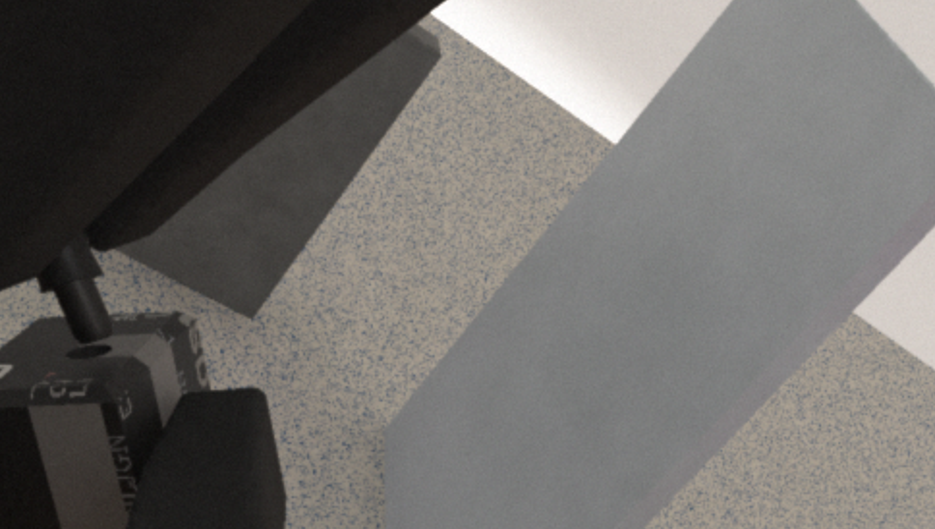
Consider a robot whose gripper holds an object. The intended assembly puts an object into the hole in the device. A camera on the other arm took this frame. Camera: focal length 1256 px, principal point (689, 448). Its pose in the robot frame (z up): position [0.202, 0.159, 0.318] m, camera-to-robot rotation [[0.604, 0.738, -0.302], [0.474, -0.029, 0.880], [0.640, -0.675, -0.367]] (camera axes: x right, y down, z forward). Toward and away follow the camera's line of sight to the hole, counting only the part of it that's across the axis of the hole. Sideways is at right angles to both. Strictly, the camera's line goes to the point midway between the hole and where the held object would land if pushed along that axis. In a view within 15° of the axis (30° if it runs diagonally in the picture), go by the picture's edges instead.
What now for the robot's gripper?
Swing the object's rear end 9 degrees right and 19 degrees to the near side, pivoting on its tip. Shift the object 1 mm left and 3 mm to the far side. Then push it straight in.
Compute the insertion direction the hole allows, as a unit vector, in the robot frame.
[0.56, 0.36, -0.75]
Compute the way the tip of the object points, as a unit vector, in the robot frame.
[0.82, 0.29, -0.49]
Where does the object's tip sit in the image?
(97, 340)
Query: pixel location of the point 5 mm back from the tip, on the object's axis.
(77, 293)
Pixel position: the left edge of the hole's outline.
(65, 355)
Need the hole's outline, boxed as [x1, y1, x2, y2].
[65, 344, 112, 359]
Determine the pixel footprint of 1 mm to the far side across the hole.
2.9
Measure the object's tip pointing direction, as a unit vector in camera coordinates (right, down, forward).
[0.32, 0.93, 0.19]
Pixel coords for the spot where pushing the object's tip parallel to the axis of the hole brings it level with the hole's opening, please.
(102, 358)
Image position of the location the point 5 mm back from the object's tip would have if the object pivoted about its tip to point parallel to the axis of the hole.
(86, 292)
